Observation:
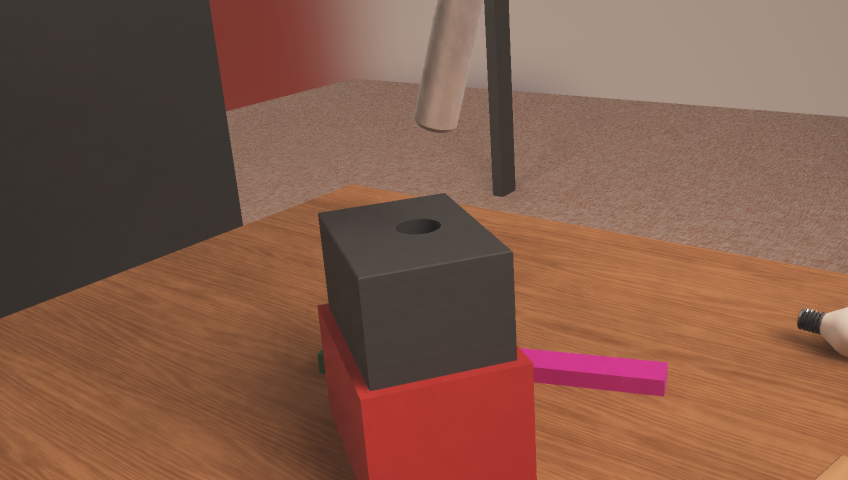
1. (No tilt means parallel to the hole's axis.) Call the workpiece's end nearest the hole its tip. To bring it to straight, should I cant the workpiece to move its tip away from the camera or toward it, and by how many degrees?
Tip toward the camera, 7.2°
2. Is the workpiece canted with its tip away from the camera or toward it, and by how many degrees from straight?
Tip away from the camera, 7.2°
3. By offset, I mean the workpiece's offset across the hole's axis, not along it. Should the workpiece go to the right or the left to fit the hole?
It should go to the left.
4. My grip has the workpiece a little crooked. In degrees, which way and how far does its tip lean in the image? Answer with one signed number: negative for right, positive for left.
14.5°
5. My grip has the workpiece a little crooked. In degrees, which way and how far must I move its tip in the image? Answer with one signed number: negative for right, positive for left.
-14.5°
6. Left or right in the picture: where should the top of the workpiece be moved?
Left
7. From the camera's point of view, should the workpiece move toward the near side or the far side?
Toward the far side.
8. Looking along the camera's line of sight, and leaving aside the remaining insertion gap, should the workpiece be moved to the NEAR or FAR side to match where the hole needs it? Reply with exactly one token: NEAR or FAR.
FAR
